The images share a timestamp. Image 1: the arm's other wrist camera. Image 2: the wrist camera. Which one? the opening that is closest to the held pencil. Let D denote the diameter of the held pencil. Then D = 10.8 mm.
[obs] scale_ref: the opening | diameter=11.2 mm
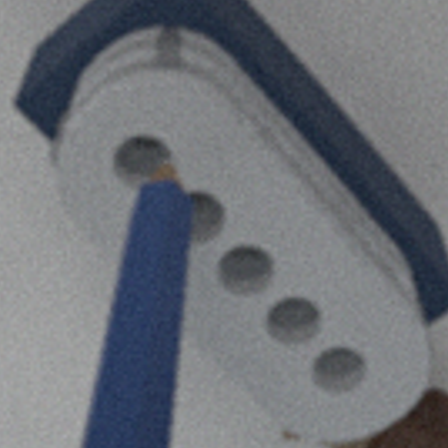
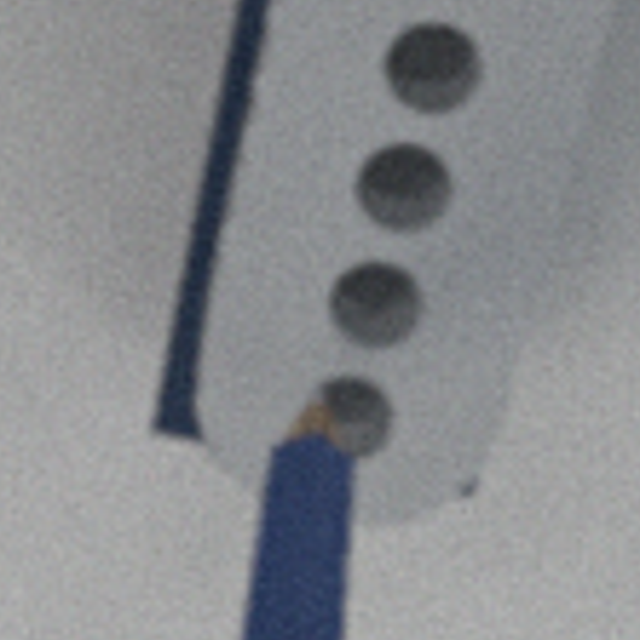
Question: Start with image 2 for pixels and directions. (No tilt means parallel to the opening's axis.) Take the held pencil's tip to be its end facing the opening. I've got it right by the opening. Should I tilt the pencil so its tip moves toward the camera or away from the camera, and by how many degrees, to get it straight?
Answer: Tip away from the camera, 3°
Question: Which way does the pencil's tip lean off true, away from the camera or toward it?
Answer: Toward
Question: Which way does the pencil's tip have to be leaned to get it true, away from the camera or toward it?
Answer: Away
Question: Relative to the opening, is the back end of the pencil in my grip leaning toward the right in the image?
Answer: No
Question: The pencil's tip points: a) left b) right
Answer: b
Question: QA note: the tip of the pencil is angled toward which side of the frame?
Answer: Right
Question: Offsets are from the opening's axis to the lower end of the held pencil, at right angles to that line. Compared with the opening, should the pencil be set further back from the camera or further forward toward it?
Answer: Further back
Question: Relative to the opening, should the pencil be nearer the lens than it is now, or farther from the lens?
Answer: Farther
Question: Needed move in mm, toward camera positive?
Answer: -4 mm
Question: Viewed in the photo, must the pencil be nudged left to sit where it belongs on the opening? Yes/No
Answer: No
